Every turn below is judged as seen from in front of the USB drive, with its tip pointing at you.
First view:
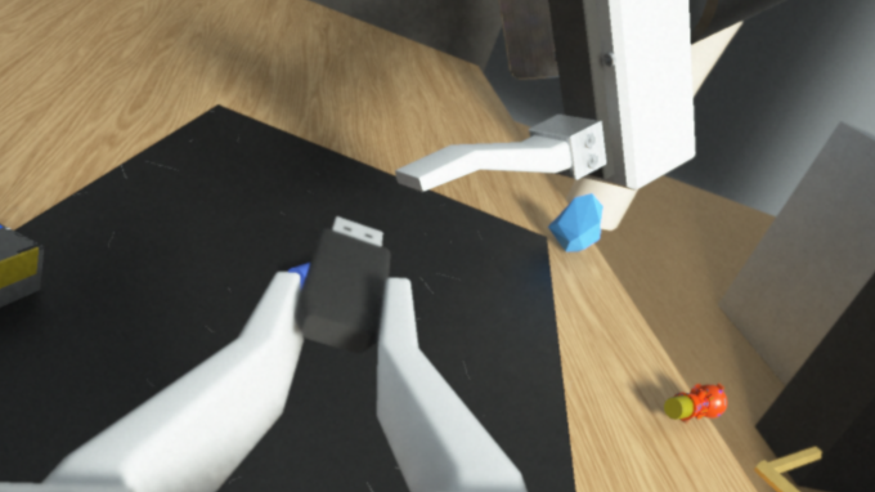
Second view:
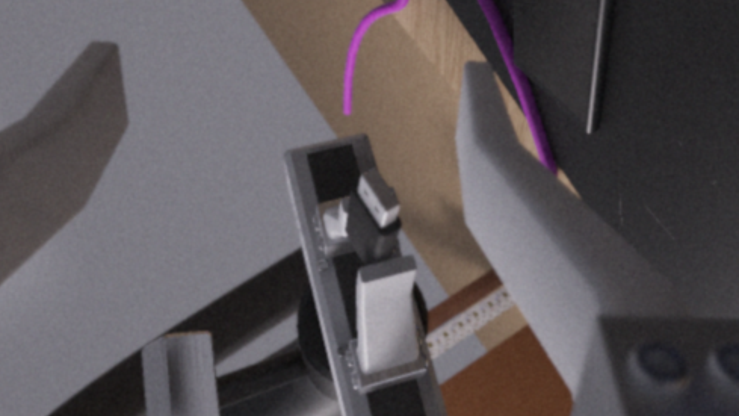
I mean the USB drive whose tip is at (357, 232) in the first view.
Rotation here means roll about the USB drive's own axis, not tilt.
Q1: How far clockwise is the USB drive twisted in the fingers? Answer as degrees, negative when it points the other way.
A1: -17
